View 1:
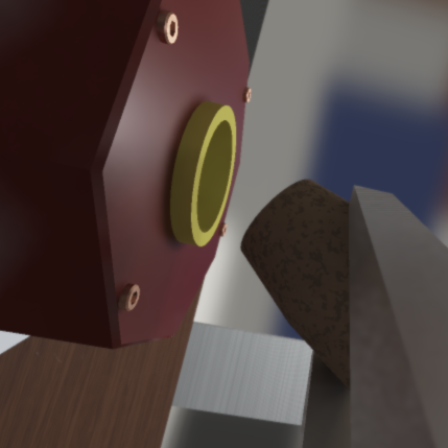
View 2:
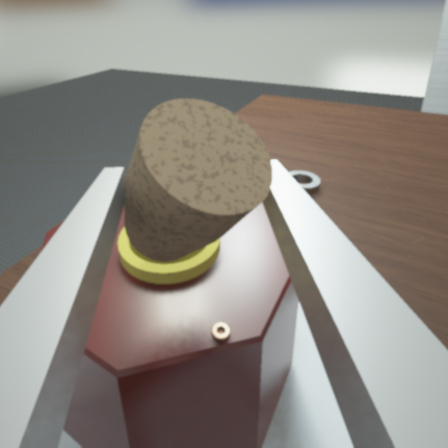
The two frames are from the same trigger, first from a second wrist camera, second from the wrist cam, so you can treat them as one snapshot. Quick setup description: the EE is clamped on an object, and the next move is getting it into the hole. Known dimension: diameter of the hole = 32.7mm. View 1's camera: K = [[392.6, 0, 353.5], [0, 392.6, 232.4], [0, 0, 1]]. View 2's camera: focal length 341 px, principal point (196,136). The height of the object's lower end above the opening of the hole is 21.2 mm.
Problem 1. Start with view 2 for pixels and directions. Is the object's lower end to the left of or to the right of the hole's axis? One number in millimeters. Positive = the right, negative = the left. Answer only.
-2

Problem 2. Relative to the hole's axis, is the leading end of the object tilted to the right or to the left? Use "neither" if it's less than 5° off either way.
left

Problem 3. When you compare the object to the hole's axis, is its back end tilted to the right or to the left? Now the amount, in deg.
right, 19.3°

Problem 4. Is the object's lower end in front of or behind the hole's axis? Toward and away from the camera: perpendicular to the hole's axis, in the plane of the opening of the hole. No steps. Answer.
in front

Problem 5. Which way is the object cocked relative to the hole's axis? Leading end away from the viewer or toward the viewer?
away

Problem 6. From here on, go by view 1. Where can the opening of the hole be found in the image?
(216,177)

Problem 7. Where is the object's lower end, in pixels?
(279,217)

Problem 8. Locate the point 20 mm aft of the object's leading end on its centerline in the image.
(338,273)

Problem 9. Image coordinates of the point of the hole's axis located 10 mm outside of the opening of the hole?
(251,185)

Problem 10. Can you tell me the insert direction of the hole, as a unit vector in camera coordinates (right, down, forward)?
[-0.97, -0.21, -0.12]

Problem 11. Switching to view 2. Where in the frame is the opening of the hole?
(169,234)

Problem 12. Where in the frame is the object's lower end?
(162,224)

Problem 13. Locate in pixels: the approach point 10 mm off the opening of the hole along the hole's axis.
(168,214)

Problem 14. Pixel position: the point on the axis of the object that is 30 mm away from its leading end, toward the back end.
(195,171)

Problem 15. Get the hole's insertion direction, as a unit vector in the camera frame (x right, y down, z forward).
[0.03, 0.93, 0.37]

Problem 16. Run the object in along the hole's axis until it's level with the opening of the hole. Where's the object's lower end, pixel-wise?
(166,275)

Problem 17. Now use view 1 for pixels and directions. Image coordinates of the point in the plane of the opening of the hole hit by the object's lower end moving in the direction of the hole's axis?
(190,198)

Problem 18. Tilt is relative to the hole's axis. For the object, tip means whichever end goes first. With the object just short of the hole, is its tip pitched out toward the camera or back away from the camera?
Back away from the camera

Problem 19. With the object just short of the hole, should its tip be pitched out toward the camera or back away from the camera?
Out toward the camera

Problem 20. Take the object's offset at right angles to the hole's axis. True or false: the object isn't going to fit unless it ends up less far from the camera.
False

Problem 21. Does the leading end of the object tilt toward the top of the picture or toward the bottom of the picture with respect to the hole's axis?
up

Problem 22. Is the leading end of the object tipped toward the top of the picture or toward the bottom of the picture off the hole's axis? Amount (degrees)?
up, 29.3°
